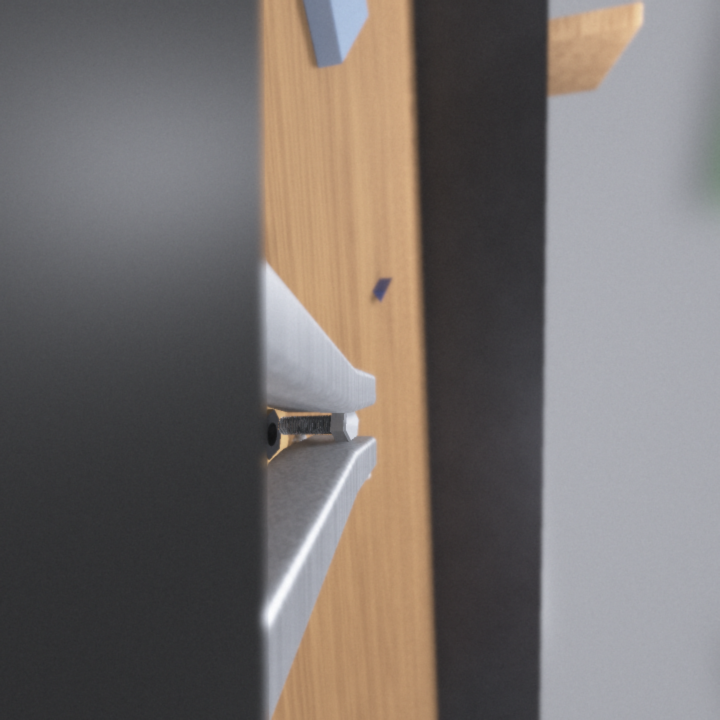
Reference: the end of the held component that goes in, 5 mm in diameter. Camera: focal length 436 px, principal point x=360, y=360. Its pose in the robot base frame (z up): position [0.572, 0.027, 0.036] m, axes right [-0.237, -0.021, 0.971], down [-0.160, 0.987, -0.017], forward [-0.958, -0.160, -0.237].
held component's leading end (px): x=282, y=425
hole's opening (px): x=272, y=434
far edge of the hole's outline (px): x=277, y=434
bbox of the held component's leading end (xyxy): [277, 416, 287, 434]
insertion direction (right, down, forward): [-0.97, 0.02, 0.24]
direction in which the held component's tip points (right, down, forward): [-0.91, 0.08, 0.40]
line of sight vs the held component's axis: 56°
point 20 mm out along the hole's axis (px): x=344, y=436
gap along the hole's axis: 2.6 mm
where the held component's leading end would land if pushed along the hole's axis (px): x=274, y=425

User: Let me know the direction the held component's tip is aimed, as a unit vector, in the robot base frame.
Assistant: [-0.18, 0.03, -0.98]

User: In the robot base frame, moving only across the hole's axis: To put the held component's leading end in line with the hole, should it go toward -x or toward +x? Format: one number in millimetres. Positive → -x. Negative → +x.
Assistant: -0.8

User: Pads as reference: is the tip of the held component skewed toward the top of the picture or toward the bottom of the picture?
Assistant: down

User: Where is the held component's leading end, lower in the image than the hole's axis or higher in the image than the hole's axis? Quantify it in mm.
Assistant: higher, 2.3 mm

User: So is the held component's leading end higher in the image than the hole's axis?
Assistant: yes

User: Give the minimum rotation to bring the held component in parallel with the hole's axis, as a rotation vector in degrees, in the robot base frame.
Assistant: [-2, -10, 0]

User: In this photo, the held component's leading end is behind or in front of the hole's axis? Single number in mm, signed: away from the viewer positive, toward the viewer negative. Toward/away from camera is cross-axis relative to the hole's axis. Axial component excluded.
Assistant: 0.8

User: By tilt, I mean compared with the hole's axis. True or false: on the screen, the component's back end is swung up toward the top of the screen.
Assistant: True

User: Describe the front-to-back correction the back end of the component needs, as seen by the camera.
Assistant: Leaning away from the camera

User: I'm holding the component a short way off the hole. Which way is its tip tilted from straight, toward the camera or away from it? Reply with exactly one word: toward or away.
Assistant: away
